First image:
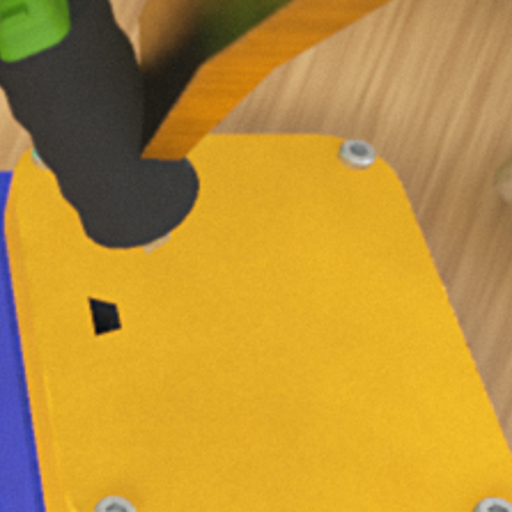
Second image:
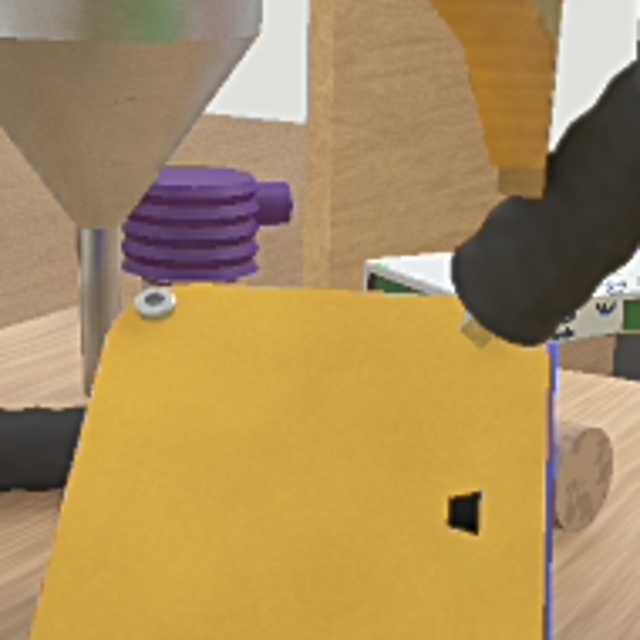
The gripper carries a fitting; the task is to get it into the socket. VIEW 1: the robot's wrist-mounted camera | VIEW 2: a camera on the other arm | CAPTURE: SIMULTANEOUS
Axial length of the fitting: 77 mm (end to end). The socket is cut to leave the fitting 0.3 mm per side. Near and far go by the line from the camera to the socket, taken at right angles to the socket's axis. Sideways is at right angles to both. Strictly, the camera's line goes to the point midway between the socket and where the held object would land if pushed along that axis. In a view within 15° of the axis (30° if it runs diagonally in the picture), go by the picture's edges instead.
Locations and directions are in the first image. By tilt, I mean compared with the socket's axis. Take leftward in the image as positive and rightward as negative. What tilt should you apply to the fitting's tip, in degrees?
30°

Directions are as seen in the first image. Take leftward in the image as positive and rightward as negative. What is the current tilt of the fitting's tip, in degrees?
-30°

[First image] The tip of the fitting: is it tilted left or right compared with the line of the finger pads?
right

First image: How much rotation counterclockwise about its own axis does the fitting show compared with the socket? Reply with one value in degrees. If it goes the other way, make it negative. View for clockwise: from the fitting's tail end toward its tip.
-3

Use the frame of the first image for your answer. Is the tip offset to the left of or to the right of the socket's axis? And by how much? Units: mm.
right, 3 mm

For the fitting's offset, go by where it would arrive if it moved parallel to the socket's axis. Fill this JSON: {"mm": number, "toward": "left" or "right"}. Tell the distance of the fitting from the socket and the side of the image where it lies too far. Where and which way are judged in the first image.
{"mm": 3, "toward": "right"}

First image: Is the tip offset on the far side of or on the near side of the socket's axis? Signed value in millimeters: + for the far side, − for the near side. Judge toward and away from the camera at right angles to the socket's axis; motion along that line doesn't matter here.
-6

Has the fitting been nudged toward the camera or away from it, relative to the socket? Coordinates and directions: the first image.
Toward it
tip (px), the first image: (156, 232)
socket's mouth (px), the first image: (105, 316)
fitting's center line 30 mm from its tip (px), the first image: (54, 49)
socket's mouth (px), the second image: (463, 512)
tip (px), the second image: (471, 325)
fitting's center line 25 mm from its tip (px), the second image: (615, 177)
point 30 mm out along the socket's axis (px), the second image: (471, 320)
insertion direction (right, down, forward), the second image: [0.00, 0.66, 0.75]
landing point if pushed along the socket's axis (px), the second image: (466, 468)
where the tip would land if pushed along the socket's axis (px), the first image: (113, 356)

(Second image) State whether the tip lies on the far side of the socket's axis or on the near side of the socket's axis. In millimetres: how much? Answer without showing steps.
far side, 7 mm

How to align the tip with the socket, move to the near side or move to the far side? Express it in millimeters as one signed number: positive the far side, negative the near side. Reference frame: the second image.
-7
